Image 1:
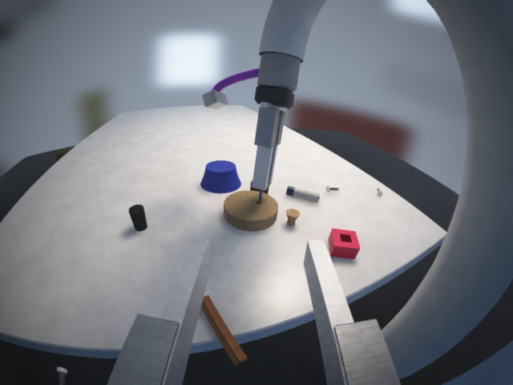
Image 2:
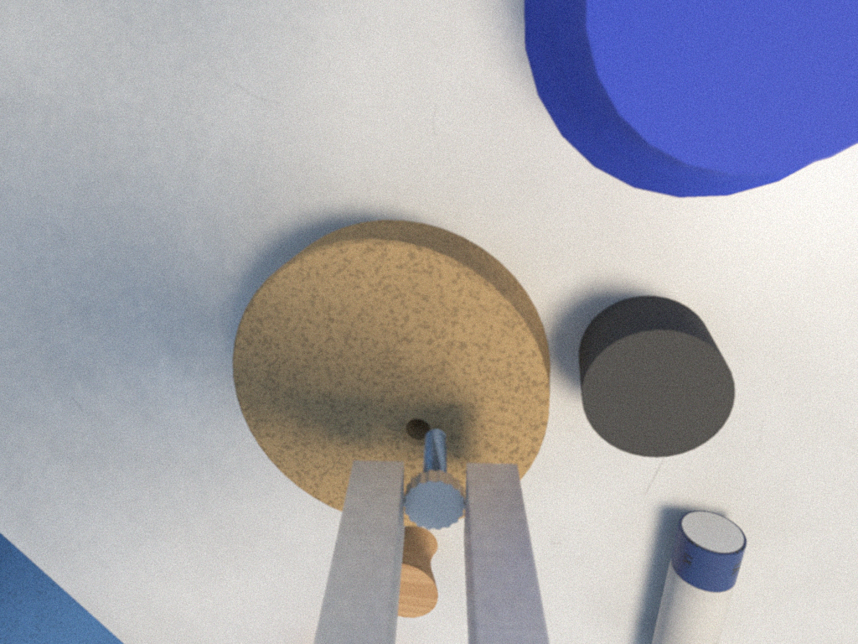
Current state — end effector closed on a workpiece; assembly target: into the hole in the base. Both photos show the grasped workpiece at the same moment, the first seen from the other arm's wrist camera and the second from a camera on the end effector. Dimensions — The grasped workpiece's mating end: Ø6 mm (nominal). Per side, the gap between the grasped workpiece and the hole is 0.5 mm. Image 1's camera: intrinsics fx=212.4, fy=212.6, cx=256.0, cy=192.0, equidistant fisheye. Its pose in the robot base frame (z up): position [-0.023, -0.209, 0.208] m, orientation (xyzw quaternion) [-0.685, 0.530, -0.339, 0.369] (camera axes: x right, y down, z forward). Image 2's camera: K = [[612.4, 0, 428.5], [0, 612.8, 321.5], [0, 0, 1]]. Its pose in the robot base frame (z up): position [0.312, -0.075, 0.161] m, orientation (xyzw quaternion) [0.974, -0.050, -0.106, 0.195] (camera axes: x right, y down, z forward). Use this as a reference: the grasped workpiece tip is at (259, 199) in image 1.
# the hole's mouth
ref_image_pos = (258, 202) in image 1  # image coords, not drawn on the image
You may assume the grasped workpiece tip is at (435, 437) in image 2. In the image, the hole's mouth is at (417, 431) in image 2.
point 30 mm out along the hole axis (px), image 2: (390, 503)
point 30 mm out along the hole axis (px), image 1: (260, 186)
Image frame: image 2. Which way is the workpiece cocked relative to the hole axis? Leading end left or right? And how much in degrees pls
left, 9.3°
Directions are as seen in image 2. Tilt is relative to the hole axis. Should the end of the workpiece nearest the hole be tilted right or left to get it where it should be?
right
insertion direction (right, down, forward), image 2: [0.19, -0.39, 0.90]
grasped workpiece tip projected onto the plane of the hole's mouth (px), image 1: (259, 200)
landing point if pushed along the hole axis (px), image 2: (436, 434)
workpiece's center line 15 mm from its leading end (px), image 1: (261, 191)
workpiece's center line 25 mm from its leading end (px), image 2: (434, 498)
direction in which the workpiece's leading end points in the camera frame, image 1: [-0.14, 0.92, 0.36]
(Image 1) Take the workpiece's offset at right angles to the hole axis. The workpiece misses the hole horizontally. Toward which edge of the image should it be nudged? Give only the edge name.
left
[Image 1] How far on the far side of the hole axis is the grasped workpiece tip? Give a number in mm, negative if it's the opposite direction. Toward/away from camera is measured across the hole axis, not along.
+5
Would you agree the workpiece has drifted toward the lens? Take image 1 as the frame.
No
